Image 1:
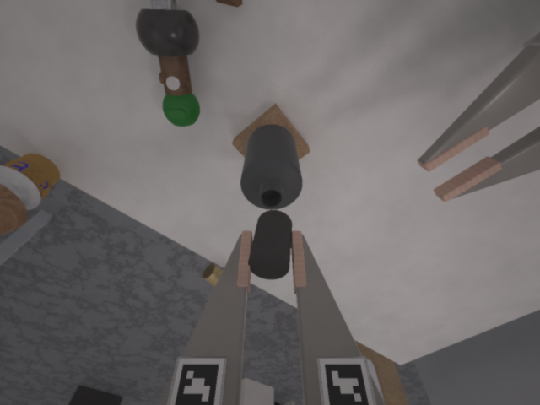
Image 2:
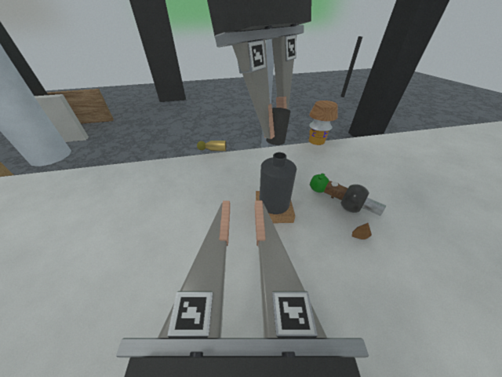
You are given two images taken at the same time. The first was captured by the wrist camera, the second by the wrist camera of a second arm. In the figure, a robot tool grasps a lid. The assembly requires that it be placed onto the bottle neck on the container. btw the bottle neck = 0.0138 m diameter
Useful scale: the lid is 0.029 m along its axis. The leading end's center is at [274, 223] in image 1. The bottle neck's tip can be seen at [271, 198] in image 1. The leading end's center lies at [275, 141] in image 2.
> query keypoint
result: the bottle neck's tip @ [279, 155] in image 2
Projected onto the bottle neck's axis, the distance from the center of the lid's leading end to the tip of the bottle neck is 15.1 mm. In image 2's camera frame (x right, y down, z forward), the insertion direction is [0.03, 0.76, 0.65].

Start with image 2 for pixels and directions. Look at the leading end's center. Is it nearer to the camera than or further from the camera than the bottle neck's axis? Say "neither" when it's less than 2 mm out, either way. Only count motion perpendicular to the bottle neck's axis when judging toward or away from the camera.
neither
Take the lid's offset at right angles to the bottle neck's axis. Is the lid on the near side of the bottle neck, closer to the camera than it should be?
No
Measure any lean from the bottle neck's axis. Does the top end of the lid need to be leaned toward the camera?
Yes
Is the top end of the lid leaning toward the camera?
No
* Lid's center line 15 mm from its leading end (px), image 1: [271, 243]
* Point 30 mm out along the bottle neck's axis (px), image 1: [271, 234]
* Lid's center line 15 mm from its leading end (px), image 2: [277, 126]
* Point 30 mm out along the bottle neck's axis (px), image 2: [283, 127]
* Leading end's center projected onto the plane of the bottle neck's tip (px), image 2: [274, 154]
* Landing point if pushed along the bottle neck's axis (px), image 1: [274, 206]
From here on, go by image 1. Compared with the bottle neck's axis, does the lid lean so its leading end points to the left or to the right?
Right
